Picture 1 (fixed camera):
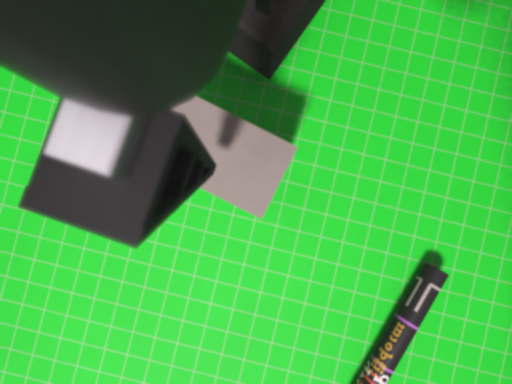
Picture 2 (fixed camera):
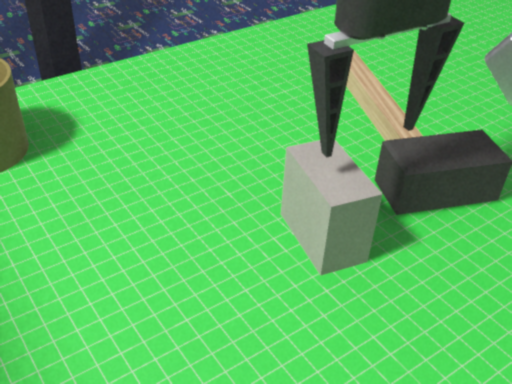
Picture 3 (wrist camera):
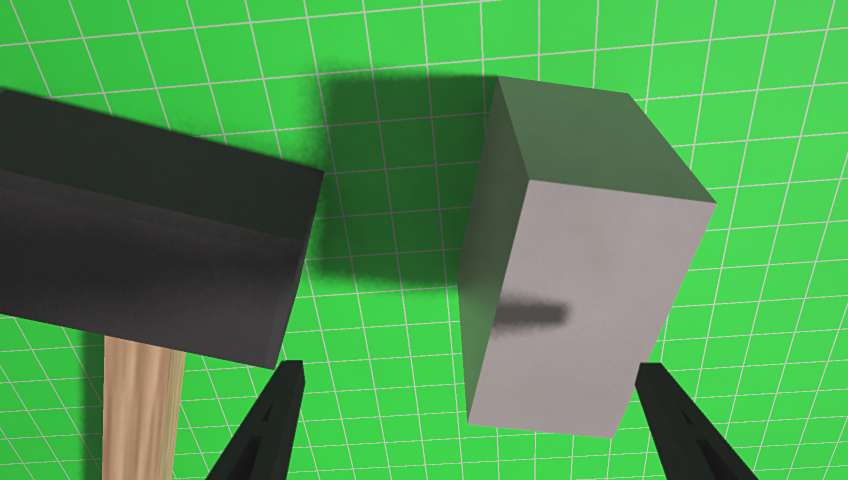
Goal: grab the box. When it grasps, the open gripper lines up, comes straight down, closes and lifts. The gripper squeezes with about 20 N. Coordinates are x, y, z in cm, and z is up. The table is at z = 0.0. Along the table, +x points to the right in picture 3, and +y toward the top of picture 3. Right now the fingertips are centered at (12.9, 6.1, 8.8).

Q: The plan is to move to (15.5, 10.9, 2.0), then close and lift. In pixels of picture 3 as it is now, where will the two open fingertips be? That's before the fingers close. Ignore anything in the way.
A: (427, 50) and (696, 52)

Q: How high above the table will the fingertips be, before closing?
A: 2.0 cm

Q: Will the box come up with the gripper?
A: No.
